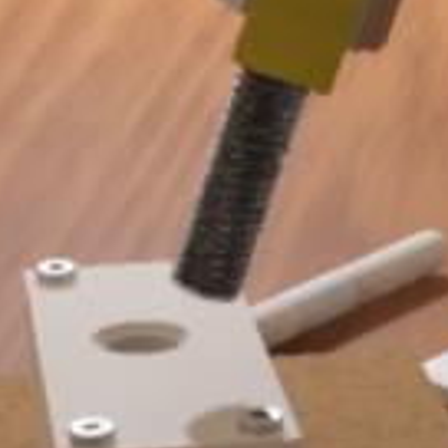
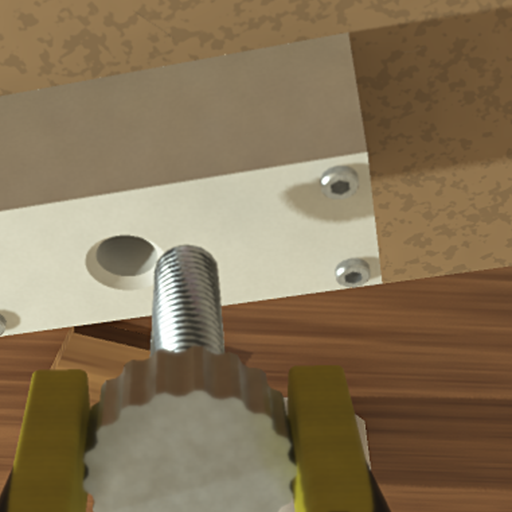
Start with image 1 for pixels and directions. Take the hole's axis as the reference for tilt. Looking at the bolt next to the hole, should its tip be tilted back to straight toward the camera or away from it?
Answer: Its tip should be tilted back toward the camera.
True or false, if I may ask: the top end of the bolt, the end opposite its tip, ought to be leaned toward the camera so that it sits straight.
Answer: False
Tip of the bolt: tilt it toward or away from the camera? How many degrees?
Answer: Toward, 3.3°
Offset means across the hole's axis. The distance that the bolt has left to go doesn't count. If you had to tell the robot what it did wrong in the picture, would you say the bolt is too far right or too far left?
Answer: I'd say it's too far right.
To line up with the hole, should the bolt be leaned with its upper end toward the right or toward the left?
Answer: Its upper end should be leaned toward the left.
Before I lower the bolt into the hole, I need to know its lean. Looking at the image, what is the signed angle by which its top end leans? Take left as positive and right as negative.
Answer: -19.5°
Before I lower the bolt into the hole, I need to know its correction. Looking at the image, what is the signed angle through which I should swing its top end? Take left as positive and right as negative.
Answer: 19.5°
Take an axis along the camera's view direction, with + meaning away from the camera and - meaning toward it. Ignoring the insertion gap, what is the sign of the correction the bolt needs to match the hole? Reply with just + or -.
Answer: +
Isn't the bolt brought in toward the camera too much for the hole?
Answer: Yes
